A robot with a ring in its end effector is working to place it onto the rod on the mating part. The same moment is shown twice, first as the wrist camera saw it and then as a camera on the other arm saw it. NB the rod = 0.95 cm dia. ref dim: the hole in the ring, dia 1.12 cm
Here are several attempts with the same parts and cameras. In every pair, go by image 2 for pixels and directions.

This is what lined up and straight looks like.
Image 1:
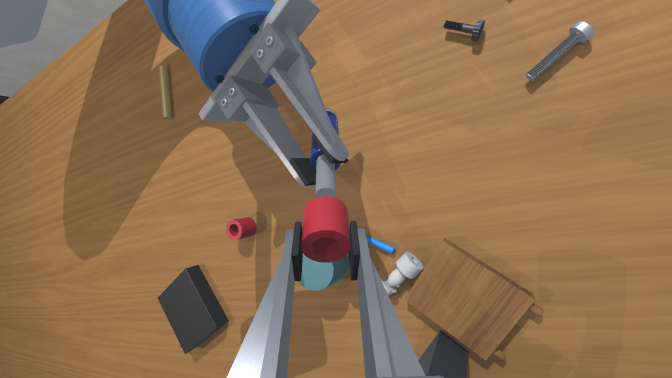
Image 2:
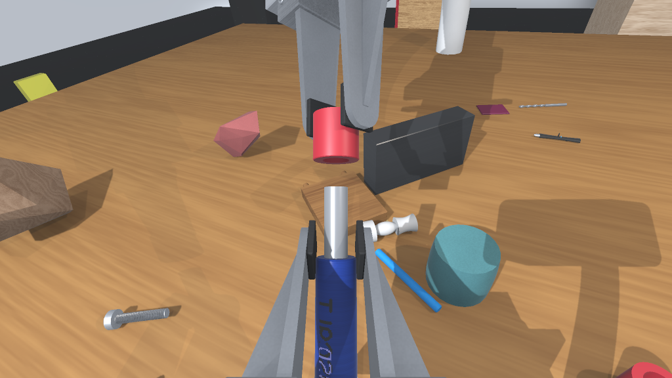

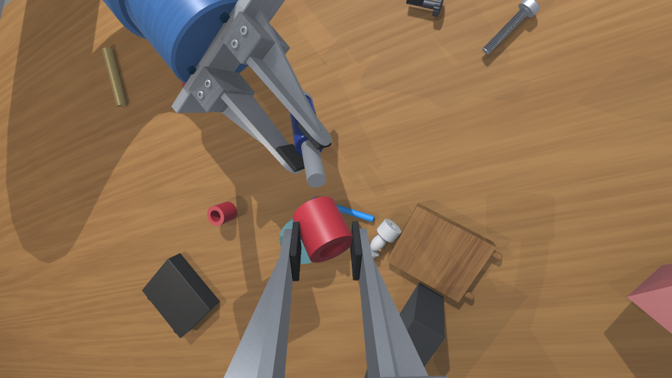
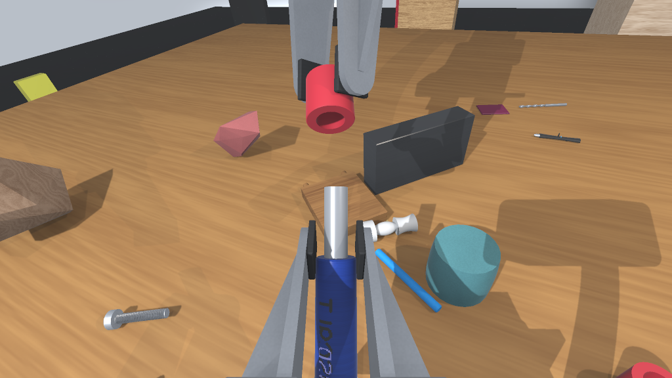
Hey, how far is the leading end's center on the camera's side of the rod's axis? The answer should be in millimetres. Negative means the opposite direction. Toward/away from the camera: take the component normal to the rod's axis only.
8.1
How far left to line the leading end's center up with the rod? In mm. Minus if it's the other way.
-2.2
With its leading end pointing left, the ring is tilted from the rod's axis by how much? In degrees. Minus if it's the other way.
-2.4
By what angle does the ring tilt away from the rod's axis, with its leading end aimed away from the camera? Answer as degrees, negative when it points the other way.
-17.7
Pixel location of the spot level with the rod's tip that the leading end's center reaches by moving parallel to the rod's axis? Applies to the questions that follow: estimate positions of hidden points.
[330, 185]
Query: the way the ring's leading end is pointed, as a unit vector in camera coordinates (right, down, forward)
[0.04, 0.92, -0.38]

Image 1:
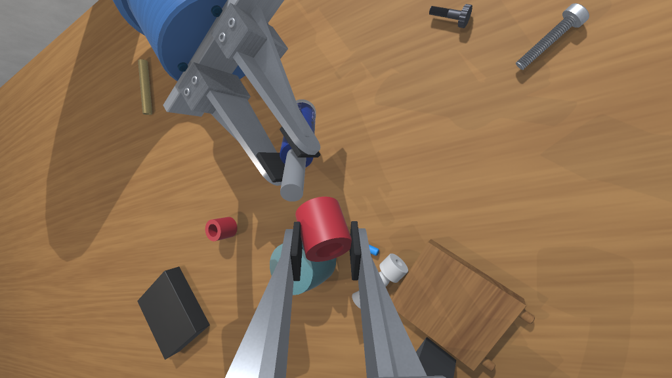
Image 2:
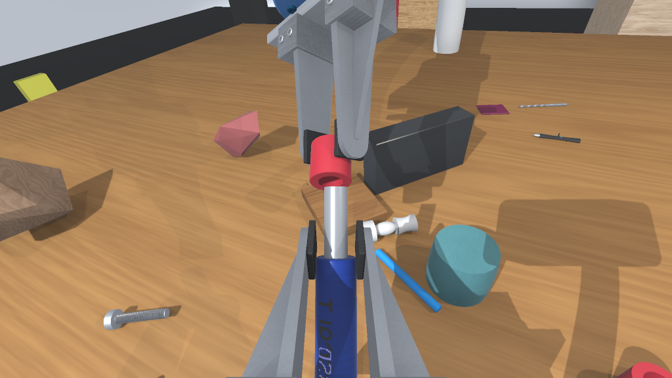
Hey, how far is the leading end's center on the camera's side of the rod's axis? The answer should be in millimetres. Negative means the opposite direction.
-12.1
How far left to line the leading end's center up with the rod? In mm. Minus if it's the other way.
-2.3
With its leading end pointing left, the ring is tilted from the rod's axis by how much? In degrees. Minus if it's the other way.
0.6
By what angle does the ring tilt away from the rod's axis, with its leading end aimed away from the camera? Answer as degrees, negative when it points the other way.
-21.1
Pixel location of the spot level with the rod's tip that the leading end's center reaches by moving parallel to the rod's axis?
[330, 189]
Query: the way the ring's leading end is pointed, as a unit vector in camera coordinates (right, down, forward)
[-0.01, 0.90, -0.44]
